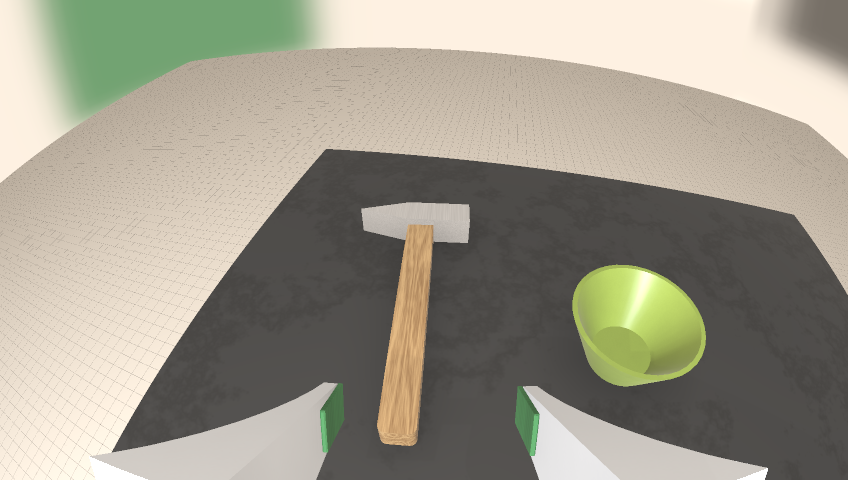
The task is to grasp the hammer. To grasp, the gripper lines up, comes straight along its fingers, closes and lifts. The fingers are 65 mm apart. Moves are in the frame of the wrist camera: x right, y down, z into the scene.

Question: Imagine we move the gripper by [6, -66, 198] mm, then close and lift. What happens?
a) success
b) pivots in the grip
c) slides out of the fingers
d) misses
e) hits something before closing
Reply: a

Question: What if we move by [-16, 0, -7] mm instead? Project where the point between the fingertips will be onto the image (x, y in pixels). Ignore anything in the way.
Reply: [384, 413]

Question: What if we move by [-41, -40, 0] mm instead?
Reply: [315, 299]

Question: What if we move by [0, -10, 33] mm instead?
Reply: [428, 355]

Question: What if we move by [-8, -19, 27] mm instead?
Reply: [409, 339]

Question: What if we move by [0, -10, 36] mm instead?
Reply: [428, 354]

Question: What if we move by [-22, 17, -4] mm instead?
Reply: [370, 449]

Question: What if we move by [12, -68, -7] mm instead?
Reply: [466, 221]

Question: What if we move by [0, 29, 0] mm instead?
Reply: [429, 470]
